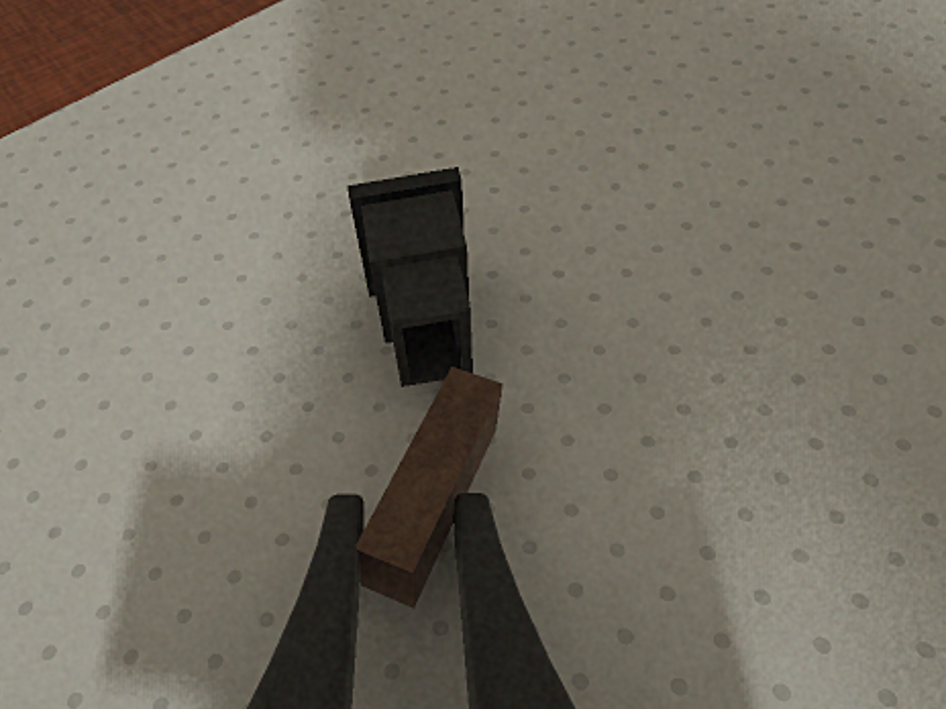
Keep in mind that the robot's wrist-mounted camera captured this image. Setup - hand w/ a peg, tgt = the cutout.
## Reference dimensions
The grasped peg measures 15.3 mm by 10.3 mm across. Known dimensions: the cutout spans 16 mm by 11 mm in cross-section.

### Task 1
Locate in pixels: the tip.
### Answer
(474, 399)
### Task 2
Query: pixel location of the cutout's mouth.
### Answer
(434, 350)
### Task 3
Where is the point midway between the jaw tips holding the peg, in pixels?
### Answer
(408, 509)
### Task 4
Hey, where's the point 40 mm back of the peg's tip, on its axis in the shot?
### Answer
(387, 575)
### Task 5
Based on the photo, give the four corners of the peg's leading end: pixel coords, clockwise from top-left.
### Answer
(451, 366), (502, 383), (496, 430), (449, 414)
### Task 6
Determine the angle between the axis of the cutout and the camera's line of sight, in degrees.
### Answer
50.1°
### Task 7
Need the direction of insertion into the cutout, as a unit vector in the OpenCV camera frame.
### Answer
[-0.14, -0.81, 0.56]
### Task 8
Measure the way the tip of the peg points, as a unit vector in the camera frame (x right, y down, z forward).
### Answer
[0.41, -0.75, 0.52]
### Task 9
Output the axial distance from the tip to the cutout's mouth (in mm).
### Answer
9 mm
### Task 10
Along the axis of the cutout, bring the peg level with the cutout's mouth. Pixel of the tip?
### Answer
(466, 364)
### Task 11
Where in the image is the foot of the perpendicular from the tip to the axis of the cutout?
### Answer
(441, 386)
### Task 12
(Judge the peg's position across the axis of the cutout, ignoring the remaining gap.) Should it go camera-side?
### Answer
Yes.
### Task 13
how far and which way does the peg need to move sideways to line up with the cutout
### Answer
6 mm left
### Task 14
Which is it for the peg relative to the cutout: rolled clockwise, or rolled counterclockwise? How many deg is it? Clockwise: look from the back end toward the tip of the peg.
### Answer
clockwise, 4.7°
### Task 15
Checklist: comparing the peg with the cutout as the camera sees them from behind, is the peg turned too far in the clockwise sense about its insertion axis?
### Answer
Yes
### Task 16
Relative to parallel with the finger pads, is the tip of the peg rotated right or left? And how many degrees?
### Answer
right, 24.8°
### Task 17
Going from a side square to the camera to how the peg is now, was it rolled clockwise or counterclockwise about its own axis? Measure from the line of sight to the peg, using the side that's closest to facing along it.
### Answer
counterclockwise
